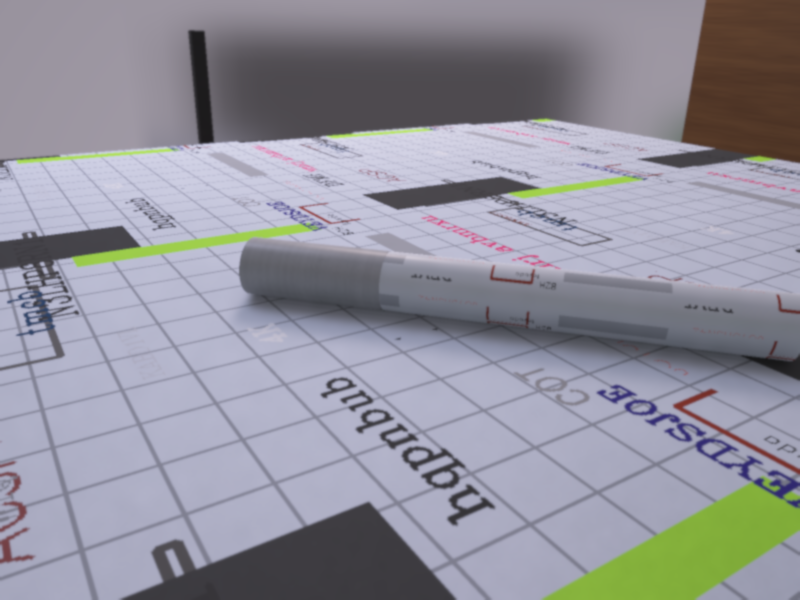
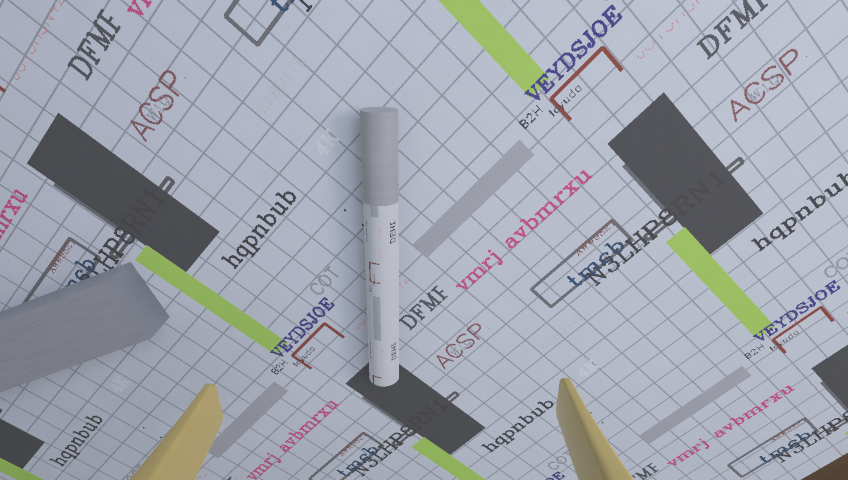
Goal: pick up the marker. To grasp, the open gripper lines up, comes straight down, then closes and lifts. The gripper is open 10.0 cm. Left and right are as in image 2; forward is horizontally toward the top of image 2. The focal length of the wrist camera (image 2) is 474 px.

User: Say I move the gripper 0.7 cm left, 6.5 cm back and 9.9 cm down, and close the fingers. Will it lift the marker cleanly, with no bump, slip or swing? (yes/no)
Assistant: yes

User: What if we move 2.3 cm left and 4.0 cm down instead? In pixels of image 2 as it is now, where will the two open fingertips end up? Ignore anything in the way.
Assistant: (199, 324) and (467, 320)
